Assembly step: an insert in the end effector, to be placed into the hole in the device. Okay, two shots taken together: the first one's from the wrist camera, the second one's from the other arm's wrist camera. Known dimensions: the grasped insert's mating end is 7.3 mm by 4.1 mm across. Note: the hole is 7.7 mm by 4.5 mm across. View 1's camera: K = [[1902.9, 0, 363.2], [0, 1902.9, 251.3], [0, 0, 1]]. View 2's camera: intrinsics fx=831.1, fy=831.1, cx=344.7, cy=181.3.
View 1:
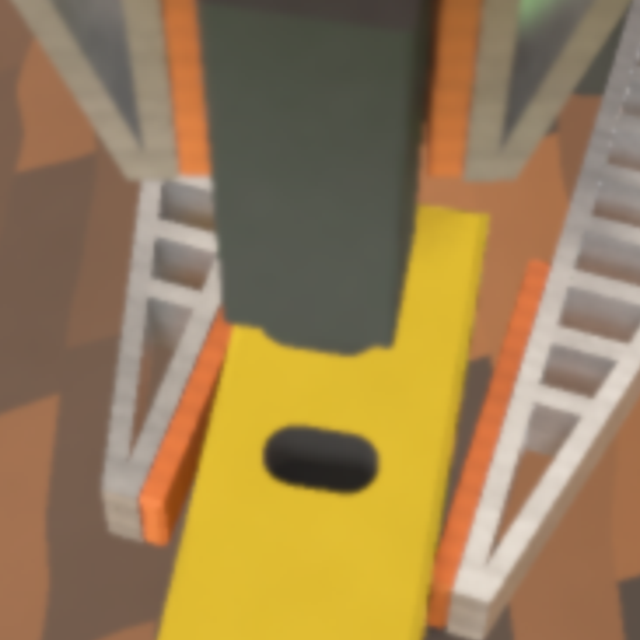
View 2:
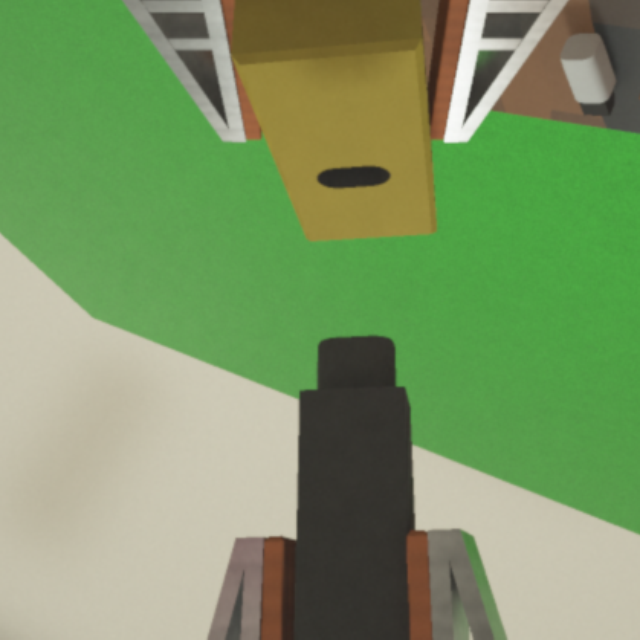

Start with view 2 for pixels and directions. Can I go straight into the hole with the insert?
Yes. It's lined up and straight, so slide it straight in.
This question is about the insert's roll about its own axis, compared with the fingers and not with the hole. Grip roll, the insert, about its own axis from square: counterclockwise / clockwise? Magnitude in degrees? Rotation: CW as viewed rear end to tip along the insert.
Clockwise, 10 deg
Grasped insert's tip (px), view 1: [320, 322]
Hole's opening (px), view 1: [321, 459]
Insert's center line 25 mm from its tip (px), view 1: [320, 45]
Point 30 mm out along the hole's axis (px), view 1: [321, 197]
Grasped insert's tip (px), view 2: [356, 342]
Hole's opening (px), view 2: [353, 177]
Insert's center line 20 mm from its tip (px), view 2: [358, 579]
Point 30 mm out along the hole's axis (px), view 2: [357, 482]
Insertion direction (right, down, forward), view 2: [-0.01, -0.88, 0.48]
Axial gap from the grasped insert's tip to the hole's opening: 17.6 mm
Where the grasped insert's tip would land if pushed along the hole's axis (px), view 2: [353, 178]
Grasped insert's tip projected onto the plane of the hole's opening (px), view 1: [320, 461]
